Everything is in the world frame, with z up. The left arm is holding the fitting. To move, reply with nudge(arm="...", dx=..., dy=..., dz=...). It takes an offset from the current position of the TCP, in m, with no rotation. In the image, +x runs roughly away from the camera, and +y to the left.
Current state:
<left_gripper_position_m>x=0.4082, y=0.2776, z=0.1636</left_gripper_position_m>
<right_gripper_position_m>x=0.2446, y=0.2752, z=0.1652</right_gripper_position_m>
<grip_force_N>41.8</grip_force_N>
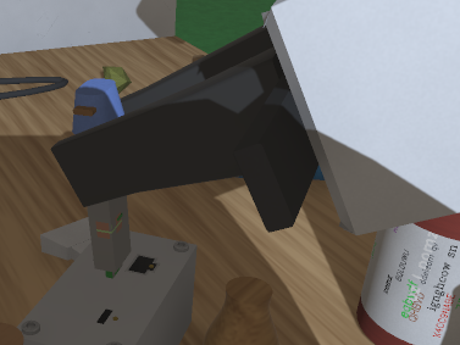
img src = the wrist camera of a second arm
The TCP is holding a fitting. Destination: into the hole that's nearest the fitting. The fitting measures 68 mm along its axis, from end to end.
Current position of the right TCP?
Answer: x=0.2446, y=0.2752, z=0.1652

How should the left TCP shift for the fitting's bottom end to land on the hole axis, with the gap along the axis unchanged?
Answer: nudge(arm="left", dx=-0.0049, dy=0.0039, dz=0.0000)
